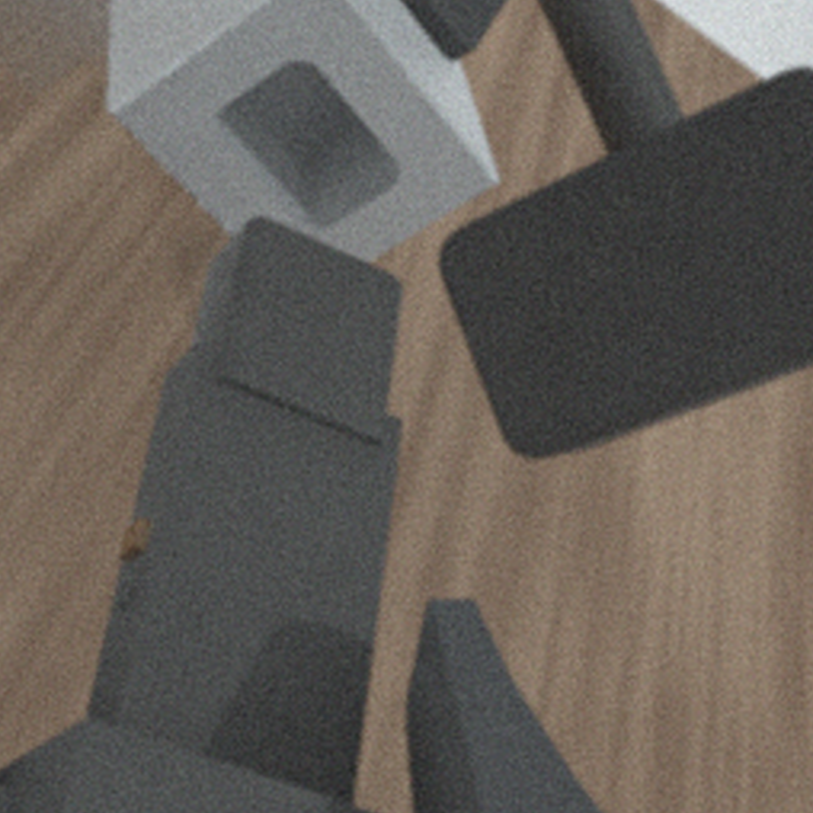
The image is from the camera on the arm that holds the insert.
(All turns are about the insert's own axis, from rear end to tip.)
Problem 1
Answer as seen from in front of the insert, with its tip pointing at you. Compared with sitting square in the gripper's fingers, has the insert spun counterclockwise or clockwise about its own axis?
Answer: counterclockwise
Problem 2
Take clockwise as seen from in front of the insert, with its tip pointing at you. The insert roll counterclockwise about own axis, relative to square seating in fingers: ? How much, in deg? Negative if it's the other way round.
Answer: 25
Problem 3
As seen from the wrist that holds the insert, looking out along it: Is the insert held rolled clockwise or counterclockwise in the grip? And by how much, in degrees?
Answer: clockwise, 25°
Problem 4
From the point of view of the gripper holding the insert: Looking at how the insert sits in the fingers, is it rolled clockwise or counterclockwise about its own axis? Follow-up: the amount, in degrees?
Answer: clockwise, 25°
